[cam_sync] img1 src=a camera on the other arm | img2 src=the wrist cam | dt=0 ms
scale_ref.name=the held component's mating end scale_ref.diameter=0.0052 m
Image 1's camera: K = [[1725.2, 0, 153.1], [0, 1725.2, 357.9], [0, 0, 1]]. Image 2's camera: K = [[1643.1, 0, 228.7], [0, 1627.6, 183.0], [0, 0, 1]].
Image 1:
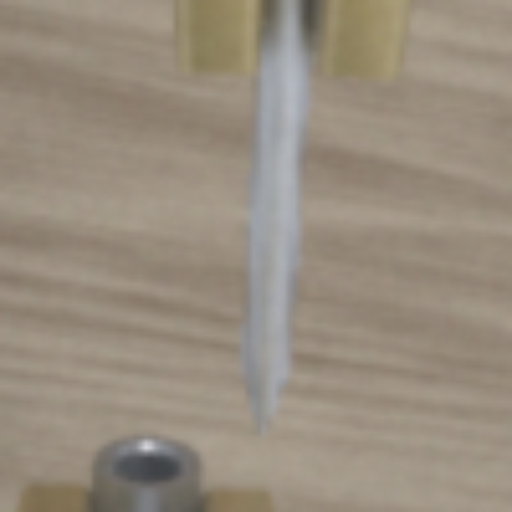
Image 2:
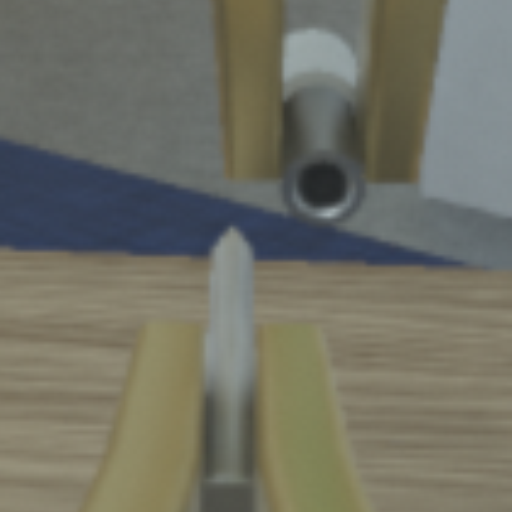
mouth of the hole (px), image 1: x=147, y=462
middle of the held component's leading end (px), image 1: x=261, y=434
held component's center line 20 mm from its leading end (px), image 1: x=272, y=255
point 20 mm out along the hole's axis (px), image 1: x=152, y=278
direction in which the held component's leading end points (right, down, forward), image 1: [-0.02, 0.90, 0.44]
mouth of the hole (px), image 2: x=323, y=188
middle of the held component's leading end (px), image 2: x=232, y=229
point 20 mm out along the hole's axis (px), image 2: x=330, y=259
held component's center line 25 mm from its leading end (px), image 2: x=231, y=323
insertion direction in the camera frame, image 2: [0.01, -0.42, 0.91]
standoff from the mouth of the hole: 0.2 mm
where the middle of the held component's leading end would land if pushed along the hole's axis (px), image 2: x=232, y=229
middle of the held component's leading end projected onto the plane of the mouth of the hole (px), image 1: x=261, y=435
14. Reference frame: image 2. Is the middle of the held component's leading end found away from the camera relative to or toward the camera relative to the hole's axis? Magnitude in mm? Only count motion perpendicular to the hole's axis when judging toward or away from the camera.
5.3 mm away
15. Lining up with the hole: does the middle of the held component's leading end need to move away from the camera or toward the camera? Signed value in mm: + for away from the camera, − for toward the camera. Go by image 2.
-5.3
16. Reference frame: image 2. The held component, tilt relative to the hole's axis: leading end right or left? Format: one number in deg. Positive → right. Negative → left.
0
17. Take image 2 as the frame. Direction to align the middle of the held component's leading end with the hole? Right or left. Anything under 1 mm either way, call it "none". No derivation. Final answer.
right
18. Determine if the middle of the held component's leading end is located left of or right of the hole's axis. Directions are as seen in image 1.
right
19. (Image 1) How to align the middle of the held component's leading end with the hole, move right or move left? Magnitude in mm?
11.4 mm left
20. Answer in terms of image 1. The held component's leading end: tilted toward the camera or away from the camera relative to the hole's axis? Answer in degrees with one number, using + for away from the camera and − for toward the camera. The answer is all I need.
0
